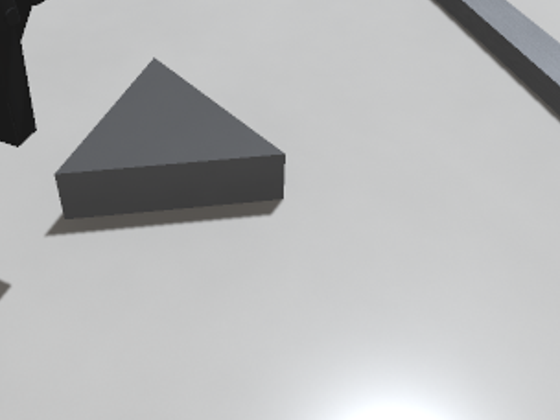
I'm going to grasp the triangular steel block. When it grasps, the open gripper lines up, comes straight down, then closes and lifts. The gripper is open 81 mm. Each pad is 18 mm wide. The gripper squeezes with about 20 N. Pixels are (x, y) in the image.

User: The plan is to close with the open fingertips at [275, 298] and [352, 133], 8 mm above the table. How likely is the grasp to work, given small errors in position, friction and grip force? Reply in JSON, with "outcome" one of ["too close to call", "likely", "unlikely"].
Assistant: {"outcome": "unlikely"}
